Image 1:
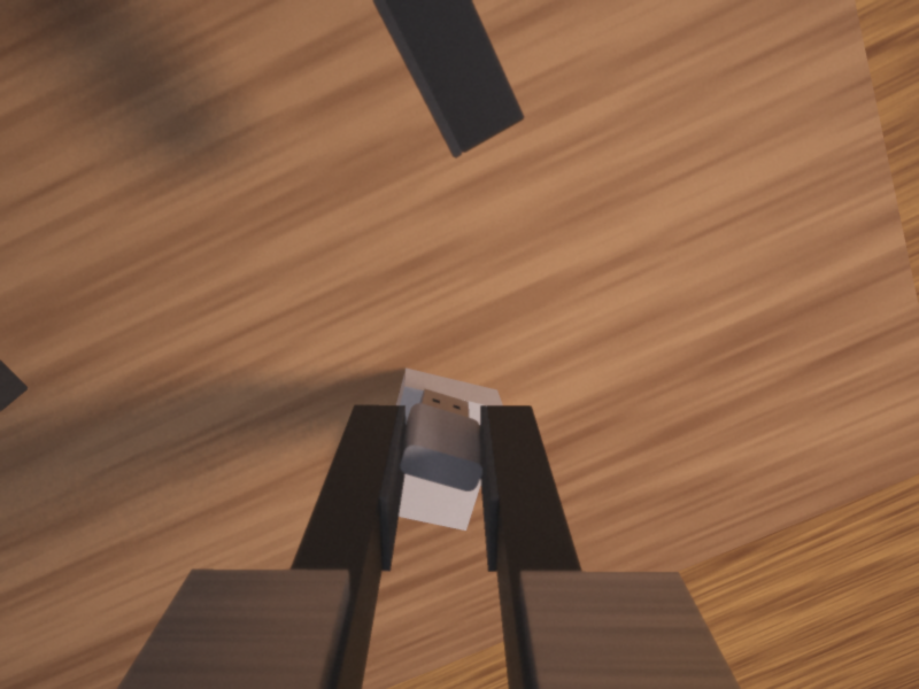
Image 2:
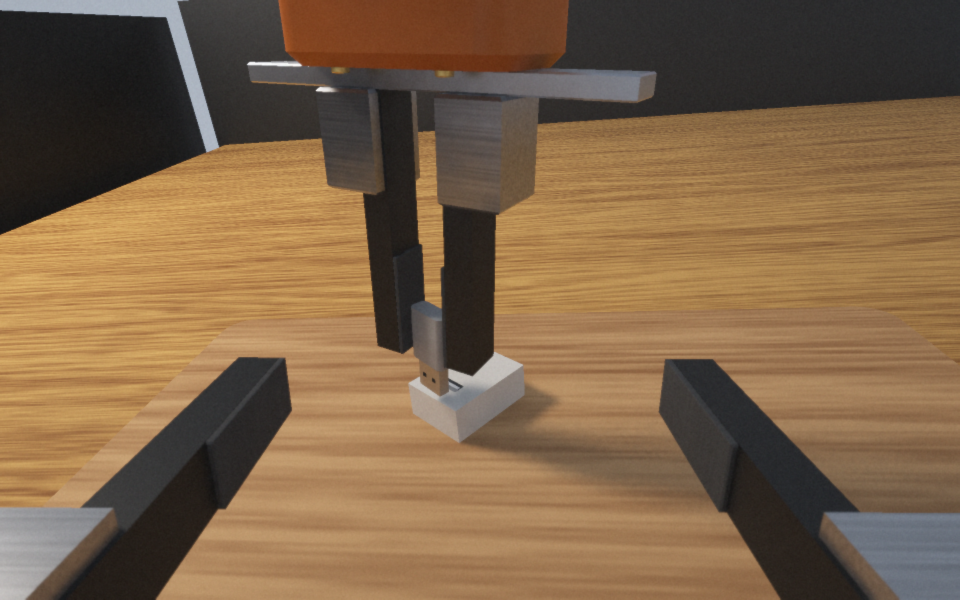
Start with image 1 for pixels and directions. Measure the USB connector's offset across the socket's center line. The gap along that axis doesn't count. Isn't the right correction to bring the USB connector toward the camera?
No
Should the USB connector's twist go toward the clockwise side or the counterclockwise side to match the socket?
counterclockwise
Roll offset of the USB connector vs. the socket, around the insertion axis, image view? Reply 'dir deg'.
cw 3
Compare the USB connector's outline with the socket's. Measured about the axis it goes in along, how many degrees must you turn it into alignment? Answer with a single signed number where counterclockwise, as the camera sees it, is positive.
+3 degrees
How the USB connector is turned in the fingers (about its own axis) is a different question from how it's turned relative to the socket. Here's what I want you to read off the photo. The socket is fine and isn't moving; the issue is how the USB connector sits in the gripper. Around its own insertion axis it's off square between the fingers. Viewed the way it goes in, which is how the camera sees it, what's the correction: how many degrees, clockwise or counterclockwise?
18 degrees counterclockwise
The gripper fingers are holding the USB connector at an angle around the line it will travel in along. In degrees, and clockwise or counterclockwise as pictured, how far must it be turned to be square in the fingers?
18 degrees, counterclockwise
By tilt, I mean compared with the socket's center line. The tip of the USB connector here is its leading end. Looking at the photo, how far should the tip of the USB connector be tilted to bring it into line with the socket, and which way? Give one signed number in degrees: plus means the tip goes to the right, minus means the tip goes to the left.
-4°
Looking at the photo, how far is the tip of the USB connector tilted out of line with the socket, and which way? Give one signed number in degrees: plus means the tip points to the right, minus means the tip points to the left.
4°
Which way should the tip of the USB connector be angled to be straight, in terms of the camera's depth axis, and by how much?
Away from the camera, 2°
